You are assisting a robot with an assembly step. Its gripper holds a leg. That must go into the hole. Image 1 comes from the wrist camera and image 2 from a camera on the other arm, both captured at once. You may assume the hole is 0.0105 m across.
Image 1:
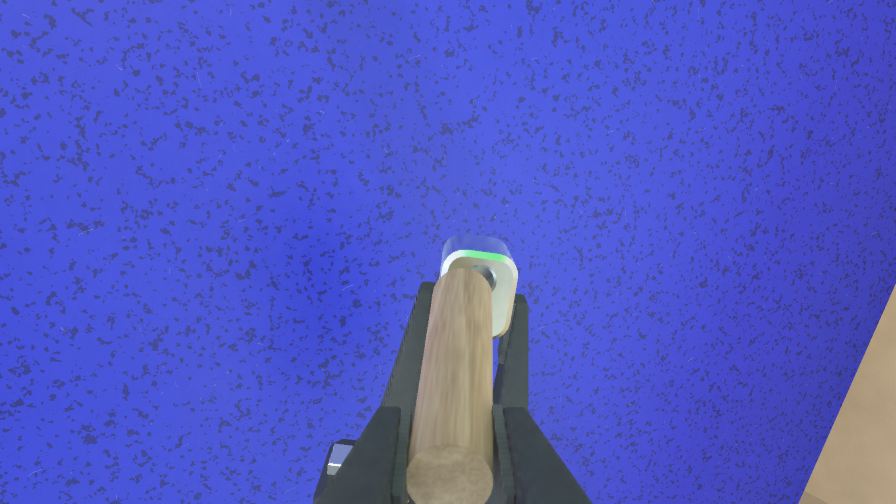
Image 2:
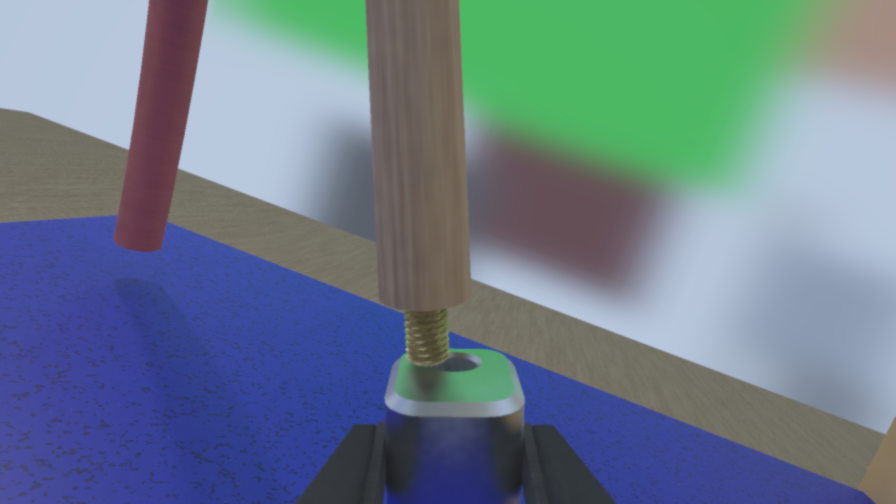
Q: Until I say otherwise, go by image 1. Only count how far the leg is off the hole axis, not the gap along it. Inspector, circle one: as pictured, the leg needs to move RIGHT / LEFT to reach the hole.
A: Right

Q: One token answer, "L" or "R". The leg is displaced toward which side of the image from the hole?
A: L

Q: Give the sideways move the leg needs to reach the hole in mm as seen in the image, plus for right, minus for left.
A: +6.0 mm

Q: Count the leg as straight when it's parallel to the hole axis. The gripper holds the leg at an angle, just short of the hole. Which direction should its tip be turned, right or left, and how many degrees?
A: Left, 4 degrees

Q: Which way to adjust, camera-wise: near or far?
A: Far.

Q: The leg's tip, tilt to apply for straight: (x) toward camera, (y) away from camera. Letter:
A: y
